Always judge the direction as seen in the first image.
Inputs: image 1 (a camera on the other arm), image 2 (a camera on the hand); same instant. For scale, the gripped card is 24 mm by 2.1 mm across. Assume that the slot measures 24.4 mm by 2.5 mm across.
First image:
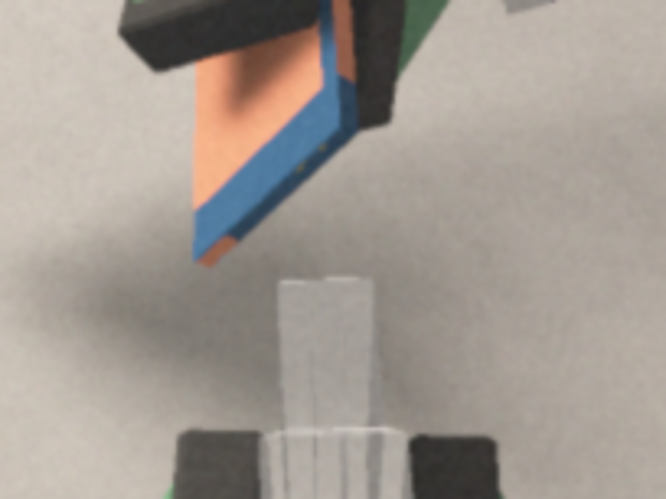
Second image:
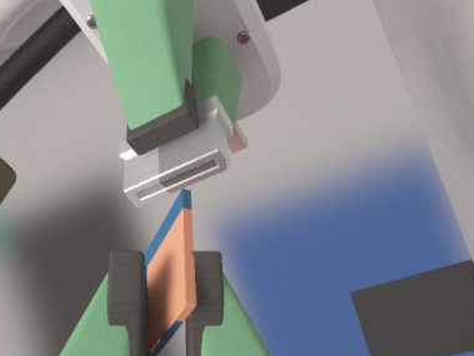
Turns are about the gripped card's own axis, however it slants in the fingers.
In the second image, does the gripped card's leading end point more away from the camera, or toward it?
Away
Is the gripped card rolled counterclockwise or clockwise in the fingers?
Counterclockwise
